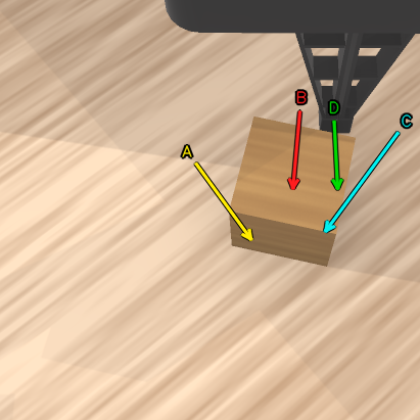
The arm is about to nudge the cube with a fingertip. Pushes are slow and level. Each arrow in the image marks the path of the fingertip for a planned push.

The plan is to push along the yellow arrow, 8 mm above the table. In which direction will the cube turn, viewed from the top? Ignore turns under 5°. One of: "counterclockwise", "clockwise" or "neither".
counterclockwise
